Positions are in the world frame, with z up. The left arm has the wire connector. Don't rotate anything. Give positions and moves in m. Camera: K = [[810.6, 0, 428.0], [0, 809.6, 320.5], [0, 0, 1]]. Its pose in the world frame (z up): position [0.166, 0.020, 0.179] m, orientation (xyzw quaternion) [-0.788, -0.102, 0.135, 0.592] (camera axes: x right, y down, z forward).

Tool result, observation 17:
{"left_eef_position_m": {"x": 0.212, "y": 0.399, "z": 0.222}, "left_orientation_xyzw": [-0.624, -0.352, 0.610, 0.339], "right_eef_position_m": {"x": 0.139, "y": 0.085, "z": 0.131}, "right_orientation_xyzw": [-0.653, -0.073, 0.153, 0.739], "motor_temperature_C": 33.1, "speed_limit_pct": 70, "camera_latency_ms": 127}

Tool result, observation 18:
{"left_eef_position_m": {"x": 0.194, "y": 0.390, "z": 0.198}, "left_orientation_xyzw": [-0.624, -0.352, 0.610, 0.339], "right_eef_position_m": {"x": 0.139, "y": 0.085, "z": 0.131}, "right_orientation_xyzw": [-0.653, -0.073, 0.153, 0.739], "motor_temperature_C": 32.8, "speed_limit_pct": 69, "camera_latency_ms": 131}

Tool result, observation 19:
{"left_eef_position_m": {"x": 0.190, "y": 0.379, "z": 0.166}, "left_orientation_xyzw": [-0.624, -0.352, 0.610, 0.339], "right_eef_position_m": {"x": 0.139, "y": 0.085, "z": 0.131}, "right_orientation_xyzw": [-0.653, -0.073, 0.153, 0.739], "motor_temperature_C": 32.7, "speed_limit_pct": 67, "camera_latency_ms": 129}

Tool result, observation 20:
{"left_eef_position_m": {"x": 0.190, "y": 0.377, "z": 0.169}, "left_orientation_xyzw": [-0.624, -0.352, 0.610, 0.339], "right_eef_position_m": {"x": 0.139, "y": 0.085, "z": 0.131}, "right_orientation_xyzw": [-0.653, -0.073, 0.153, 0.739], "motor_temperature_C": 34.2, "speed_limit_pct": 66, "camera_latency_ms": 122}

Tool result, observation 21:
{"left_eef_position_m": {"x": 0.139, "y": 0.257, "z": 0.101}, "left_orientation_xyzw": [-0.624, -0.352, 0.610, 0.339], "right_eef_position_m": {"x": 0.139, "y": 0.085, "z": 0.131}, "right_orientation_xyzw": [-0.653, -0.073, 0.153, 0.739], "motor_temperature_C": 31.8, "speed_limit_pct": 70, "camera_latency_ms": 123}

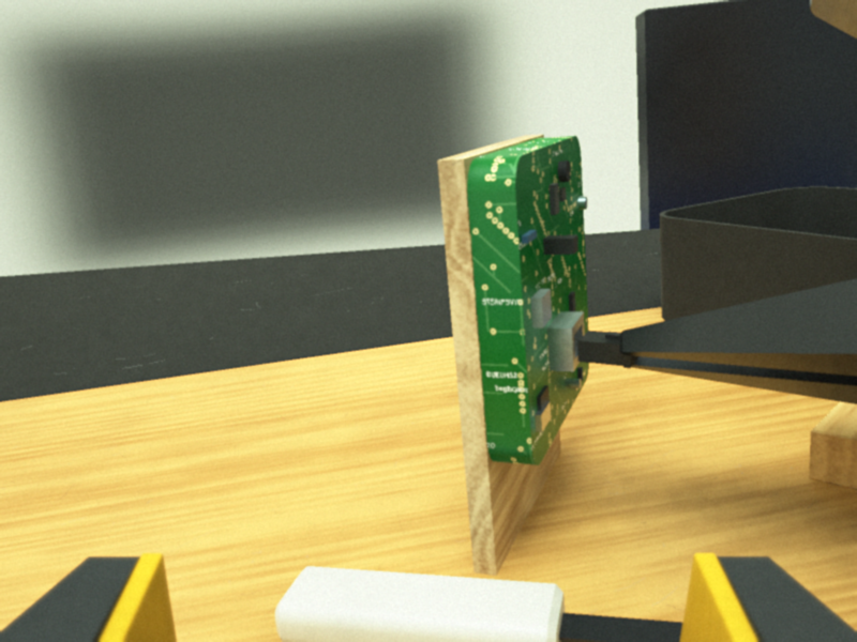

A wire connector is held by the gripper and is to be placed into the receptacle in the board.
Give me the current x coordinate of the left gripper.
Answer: 0.139 m
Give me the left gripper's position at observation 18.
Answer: {"x": 0.194, "y": 0.390, "z": 0.198}
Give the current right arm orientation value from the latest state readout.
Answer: [-0.653, -0.073, 0.153, 0.739]
